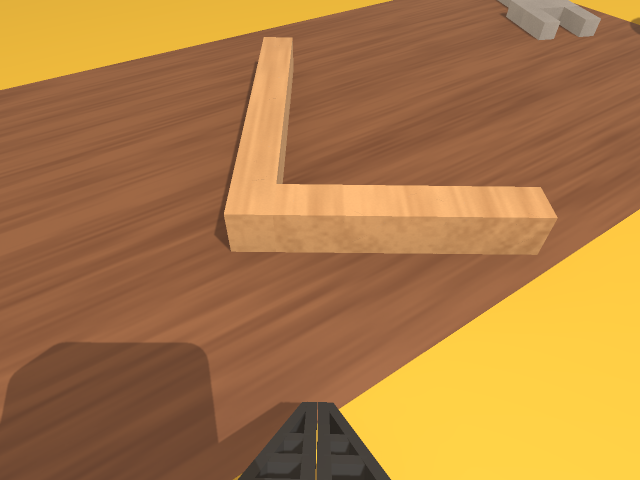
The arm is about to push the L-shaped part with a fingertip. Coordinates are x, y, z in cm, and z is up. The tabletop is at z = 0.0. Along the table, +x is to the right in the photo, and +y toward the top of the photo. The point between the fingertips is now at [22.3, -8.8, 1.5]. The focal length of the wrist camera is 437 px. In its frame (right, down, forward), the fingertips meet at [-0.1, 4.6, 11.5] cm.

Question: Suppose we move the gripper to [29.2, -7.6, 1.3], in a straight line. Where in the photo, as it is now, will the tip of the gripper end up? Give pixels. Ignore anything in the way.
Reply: [558, 378]

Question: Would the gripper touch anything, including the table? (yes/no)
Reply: no
